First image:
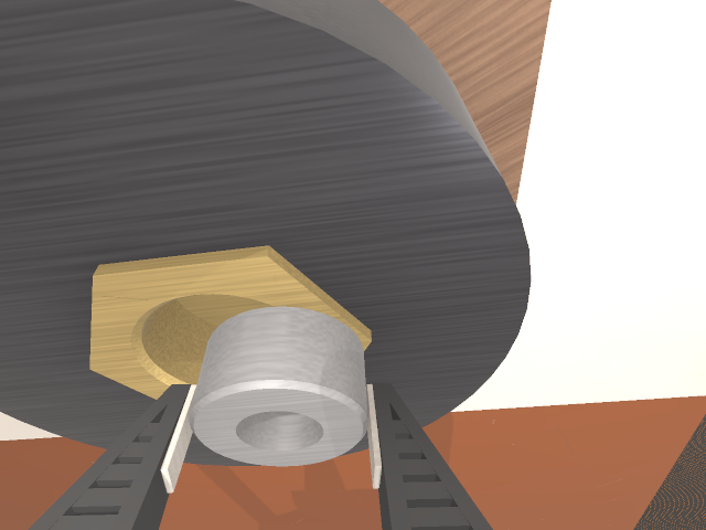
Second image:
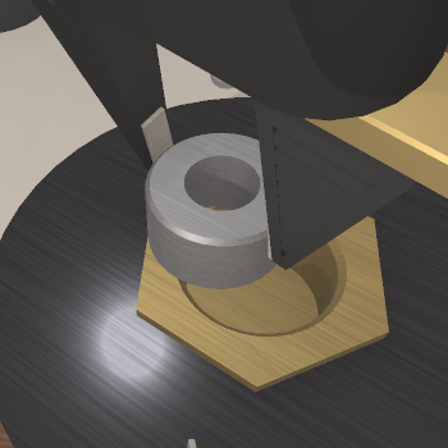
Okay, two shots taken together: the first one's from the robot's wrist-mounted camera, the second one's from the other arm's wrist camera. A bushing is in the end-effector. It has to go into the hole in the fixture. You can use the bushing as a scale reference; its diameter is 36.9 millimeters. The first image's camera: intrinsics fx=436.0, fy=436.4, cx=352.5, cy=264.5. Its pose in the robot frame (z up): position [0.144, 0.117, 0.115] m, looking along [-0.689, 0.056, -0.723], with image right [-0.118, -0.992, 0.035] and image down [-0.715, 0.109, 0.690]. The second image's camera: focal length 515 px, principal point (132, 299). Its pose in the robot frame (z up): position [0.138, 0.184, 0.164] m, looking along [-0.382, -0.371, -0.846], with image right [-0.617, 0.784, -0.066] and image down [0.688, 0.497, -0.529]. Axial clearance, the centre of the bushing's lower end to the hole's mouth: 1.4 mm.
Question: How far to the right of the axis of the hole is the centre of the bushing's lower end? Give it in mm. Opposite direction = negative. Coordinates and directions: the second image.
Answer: -12.5
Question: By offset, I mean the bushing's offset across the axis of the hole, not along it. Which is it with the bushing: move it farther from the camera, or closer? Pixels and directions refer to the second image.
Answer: Move it closer to the camera, 6.9 mm.
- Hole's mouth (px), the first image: (228, 355)
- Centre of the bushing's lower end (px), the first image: (286, 357)
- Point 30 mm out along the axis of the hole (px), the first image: (201, 487)
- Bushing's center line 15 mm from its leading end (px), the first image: (281, 416)
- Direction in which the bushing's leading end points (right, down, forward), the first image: [-0.03, -0.69, 0.72]
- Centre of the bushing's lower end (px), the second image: (216, 231)
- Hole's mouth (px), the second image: (259, 262)
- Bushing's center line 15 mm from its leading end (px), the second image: (220, 192)
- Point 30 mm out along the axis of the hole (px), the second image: (279, 178)
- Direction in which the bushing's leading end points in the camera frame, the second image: [0.07, 0.53, 0.85]
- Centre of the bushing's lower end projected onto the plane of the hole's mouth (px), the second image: (216, 235)
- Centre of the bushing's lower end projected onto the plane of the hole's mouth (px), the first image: (287, 352)
